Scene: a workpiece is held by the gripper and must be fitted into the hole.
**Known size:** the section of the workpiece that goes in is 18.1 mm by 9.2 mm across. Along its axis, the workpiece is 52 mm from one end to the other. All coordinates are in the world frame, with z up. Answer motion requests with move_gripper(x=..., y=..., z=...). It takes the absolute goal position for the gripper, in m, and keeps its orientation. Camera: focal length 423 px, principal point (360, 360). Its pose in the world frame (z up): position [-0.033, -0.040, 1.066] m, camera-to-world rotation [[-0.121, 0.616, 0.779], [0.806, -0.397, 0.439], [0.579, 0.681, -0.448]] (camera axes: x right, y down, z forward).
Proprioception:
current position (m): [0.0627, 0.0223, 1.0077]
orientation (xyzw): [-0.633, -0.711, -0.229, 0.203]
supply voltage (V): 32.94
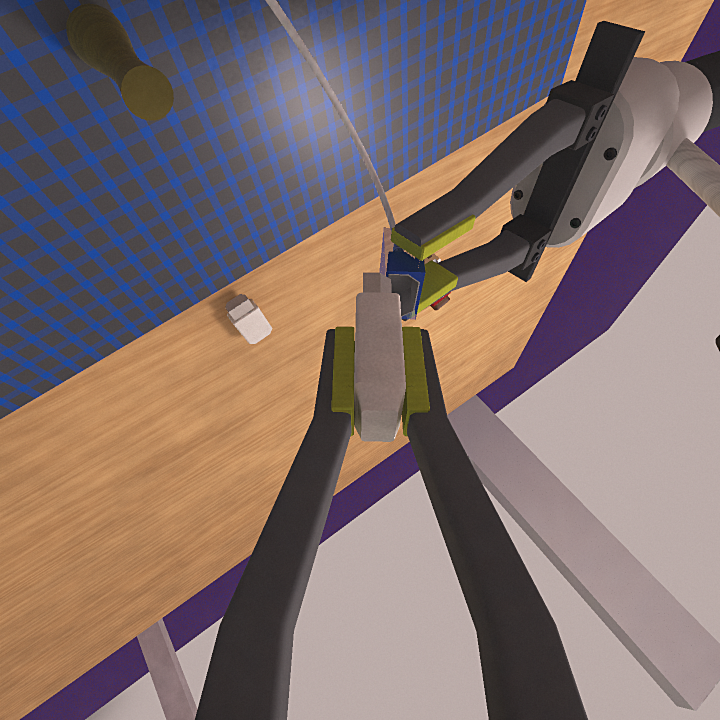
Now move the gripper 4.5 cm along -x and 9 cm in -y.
move_gripper(x=0.0177, y=-0.0677, z=1.0077)
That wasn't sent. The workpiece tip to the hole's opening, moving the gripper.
move_gripper(x=0.0638, y=0.0299, z=1.0124)
